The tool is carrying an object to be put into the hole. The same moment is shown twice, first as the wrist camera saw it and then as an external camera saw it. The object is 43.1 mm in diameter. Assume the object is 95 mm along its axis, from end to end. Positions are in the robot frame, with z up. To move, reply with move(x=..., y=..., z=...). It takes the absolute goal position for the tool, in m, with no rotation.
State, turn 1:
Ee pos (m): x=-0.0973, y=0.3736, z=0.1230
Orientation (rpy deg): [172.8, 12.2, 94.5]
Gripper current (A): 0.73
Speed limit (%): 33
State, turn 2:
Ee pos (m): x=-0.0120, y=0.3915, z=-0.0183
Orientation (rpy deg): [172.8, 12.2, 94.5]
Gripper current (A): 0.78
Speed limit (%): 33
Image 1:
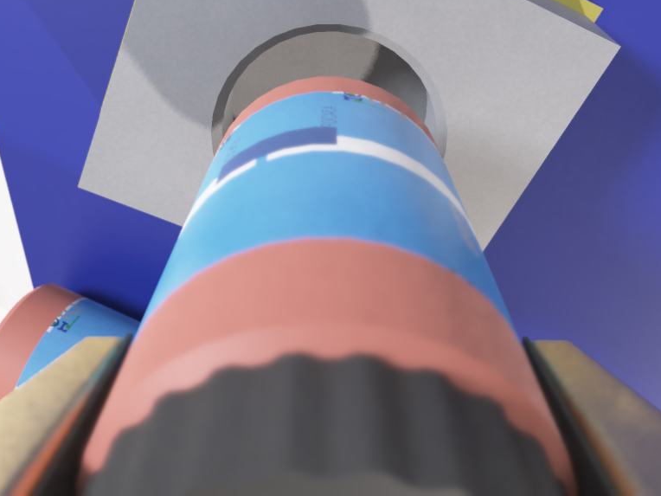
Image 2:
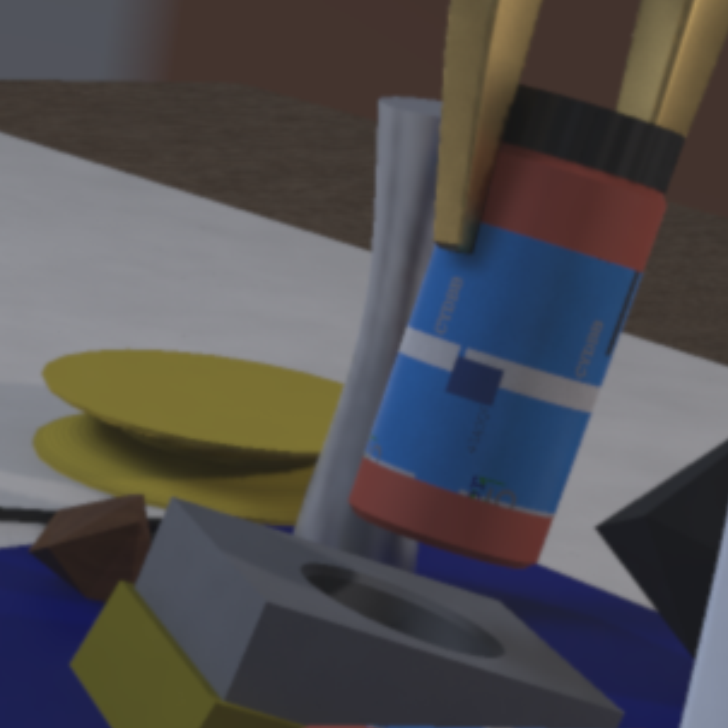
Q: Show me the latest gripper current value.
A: 0.78 A
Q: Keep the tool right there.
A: move(x=-0.0120, y=0.3915, z=-0.0183)
